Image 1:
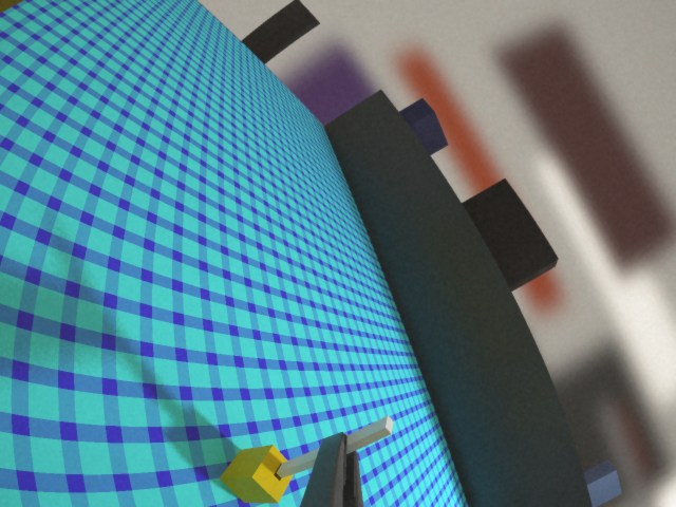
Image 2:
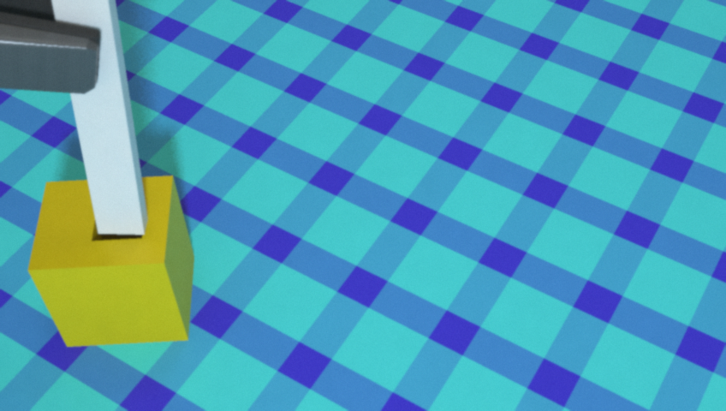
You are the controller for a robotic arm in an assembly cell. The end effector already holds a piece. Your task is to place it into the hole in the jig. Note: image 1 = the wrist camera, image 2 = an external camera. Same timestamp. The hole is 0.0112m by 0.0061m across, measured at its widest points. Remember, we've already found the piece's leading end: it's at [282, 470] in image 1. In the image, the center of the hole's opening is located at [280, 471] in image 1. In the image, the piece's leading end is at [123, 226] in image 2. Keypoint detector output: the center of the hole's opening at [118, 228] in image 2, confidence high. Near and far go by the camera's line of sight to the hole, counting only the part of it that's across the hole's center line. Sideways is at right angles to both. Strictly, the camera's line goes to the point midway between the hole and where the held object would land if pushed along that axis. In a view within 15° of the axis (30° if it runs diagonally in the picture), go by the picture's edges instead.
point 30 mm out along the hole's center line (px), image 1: [317, 467]
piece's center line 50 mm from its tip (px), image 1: [341, 446]
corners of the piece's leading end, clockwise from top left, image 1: [282, 462], [287, 467], [281, 478], [276, 473]
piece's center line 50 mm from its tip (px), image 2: [89, 31]
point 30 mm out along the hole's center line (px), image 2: [85, 136]
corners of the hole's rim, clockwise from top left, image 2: [95, 219], [144, 216], [142, 238], [91, 240]
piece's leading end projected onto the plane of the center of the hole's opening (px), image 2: [124, 228]
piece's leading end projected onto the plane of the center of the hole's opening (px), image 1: [281, 470]
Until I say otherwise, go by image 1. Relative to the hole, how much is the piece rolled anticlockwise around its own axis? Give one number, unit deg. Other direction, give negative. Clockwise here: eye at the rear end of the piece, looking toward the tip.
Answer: -2
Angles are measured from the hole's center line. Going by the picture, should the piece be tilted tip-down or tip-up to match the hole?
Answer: tip-up
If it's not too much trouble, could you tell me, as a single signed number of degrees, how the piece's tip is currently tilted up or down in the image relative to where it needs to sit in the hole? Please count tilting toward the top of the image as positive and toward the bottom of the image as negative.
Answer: -9°
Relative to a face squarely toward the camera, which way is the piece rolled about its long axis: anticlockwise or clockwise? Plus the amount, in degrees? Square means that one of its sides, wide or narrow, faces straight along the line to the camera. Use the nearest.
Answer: anticlockwise, 31 degrees
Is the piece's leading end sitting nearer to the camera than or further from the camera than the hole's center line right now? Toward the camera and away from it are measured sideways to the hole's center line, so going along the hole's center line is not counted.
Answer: further
